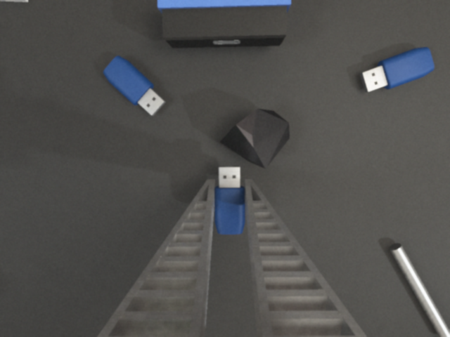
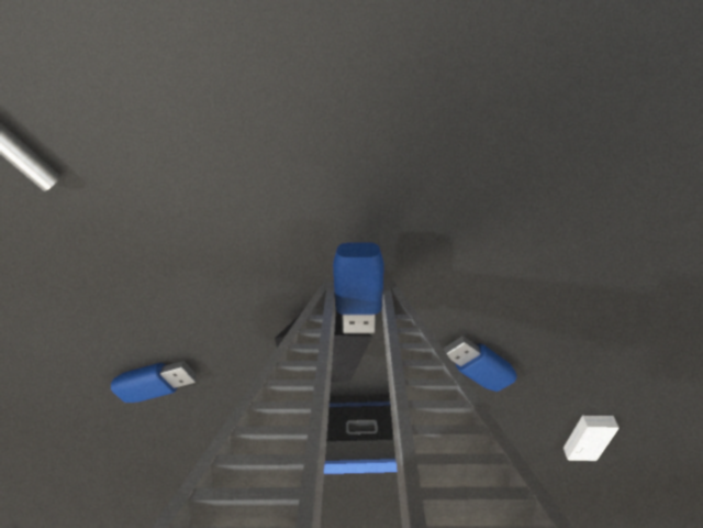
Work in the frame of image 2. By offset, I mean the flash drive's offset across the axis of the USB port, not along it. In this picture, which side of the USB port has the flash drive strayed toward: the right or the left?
It has strayed toward the left.
